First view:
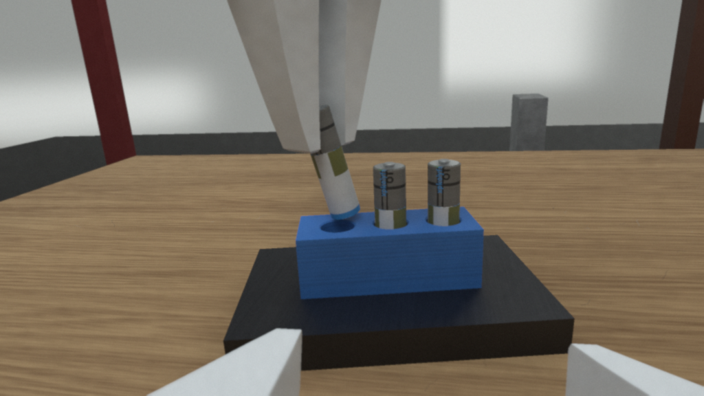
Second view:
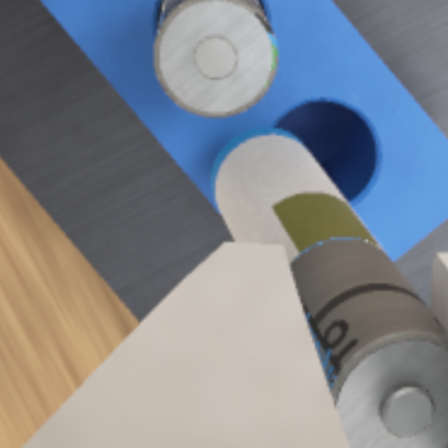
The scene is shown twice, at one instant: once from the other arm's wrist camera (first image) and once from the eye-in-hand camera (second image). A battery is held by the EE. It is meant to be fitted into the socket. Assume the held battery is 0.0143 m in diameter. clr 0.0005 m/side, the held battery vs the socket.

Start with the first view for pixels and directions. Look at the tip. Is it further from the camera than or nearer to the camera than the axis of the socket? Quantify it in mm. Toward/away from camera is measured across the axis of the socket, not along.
further, 8 mm
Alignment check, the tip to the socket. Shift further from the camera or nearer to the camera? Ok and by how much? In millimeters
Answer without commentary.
nearer, 8 mm
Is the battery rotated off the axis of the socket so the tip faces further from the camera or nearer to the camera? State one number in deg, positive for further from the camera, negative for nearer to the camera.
+3
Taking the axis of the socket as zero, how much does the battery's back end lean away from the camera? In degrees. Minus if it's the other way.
-3
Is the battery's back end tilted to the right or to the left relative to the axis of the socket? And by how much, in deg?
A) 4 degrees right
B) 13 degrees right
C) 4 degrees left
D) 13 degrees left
D
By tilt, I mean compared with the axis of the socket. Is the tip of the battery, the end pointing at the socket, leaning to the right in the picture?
Yes
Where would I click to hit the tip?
(345, 212)
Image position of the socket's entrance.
(337, 225)
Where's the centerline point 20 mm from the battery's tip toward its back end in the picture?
(333, 173)
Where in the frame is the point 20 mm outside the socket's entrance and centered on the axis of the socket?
(334, 183)
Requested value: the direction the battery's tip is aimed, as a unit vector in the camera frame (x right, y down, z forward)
[0.28, 0.89, 0.35]
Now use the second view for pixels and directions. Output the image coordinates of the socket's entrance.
(322, 156)
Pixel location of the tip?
(261, 175)
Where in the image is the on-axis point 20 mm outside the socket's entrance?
(342, 200)
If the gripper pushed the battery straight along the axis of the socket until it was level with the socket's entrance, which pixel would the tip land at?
(259, 169)
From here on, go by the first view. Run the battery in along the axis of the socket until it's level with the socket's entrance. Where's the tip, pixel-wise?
(346, 219)
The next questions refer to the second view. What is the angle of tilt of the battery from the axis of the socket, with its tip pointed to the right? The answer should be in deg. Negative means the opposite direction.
-8
